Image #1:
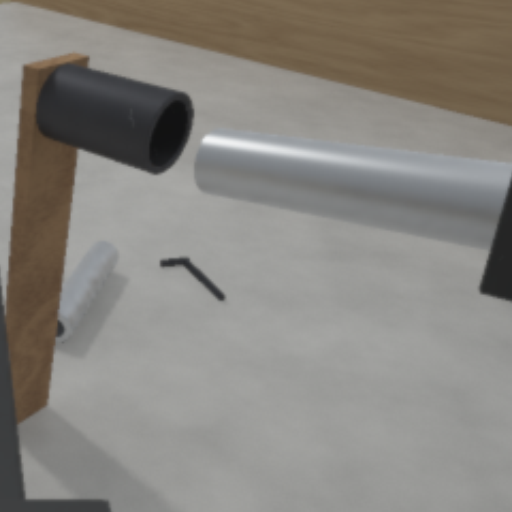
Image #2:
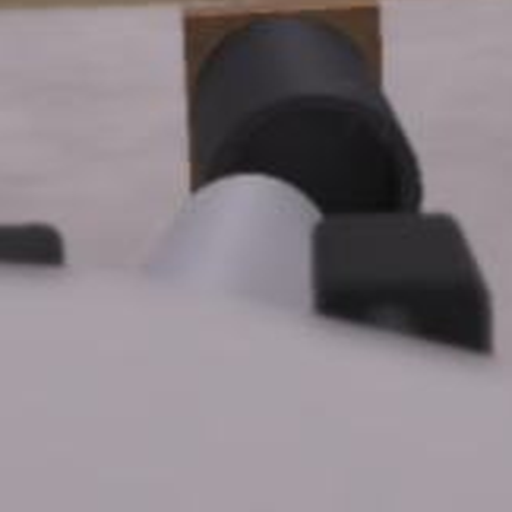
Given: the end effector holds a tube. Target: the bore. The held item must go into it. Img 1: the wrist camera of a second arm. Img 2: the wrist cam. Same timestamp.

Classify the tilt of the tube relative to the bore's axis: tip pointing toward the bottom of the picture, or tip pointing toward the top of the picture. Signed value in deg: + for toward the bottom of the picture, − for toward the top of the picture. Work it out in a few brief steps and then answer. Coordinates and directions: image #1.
Tip at (214, 161)
50 mm back along its center line: (408, 192)
If it were straight, that would be at (408, 221)
The difference has a component of 27.9 px toward the top of the picture
At about 4.7 px/mm, that's 27.9 / 4.7 = 5.9 mm
Its rear end leans asin(5.9 / 50) = 7° that way, so its tip points toward the bottom of the picture
Answer: 7

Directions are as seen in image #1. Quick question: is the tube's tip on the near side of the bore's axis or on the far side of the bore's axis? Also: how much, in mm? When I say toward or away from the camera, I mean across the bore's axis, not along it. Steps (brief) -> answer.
Image #1: tip at (214, 161), bore at (170, 134)
Image #2: tip at (248, 259), bore at (314, 199)
Let g be the gap along the axis, d the offset away from image #1's camera, and s the offset downward in image #1
s ≈ 3.4 mm
In image #1 it looks 13.6 mm out along the axis: 0.88 g + 0.48 d = 13.6
In image #2 it looks -8.4 mm across the axis (right is positive): 0.8 d - 0.6 s = -8.4
Solving: g = 19.8 mm, d = -8.0 mm
Answer: near side, 8.0 mm

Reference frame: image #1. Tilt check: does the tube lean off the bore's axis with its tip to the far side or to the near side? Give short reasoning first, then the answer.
If it were straight, the tube would be seen about 65° from end-on
It's seen about 56° from end-on
Its rear end leans 65 - 56 = 9° to the near side, so its tip points to the far side
Answer: far side
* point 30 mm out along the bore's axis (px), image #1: (265, 163)
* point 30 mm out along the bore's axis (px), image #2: (341, 283)
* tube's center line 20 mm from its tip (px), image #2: (237, 290)
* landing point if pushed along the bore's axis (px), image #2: (237, 205)
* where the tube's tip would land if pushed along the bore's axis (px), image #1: (153, 142)
